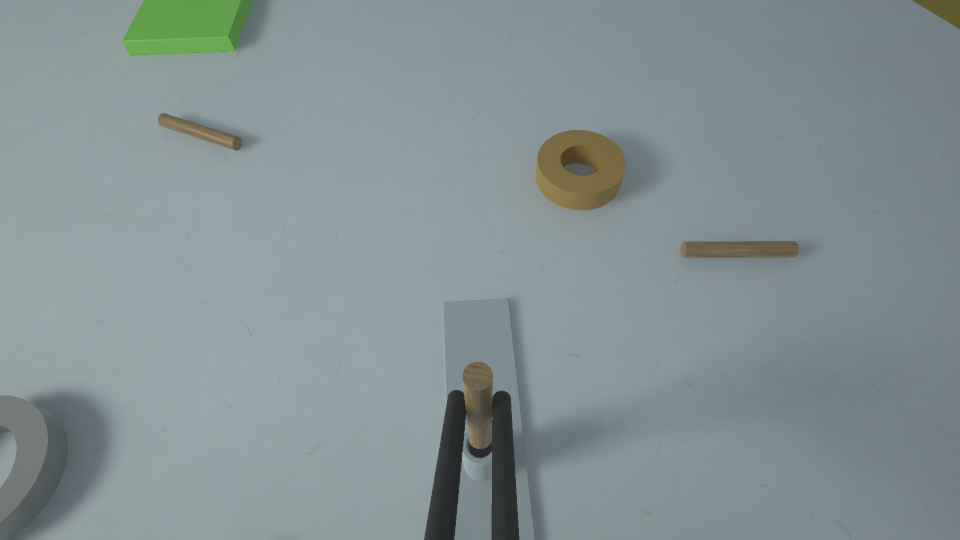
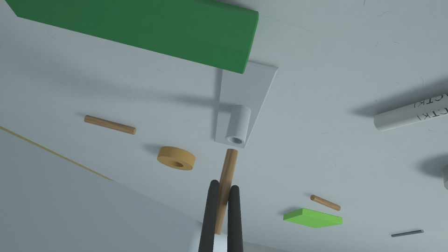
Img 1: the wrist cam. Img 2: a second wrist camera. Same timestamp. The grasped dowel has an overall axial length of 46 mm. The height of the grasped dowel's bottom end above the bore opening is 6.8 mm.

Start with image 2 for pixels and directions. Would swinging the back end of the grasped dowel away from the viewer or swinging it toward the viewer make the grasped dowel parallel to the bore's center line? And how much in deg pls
0°
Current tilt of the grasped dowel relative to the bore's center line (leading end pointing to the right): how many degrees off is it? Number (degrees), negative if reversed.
0
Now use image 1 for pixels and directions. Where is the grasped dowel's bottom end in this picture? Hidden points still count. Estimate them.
(480, 437)
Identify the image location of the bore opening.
(480, 443)
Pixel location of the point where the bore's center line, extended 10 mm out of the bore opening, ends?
(480, 434)
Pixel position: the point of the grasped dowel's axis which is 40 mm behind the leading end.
(478, 386)
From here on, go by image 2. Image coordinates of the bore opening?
(234, 140)
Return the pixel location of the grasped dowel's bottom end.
(232, 151)
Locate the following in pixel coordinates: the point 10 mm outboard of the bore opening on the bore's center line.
(231, 156)
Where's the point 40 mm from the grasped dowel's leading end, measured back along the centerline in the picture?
(216, 220)
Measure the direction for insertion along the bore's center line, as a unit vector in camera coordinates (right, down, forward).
[0.22, -0.87, 0.44]
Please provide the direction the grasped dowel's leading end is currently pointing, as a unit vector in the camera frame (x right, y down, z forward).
[0.22, -0.87, 0.43]
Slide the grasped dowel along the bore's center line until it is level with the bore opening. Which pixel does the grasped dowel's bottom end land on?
(234, 140)
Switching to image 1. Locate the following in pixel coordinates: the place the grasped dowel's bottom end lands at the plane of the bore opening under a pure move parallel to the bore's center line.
(480, 443)
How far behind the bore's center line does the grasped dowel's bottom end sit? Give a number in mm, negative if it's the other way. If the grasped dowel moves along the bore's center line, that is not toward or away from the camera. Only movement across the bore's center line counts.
0.0
